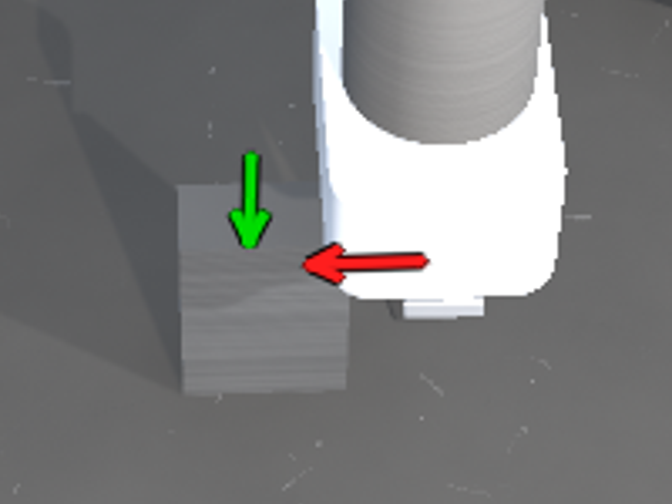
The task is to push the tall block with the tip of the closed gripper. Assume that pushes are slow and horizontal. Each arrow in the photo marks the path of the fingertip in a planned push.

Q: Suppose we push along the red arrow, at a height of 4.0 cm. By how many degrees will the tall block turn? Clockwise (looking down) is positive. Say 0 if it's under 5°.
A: 0
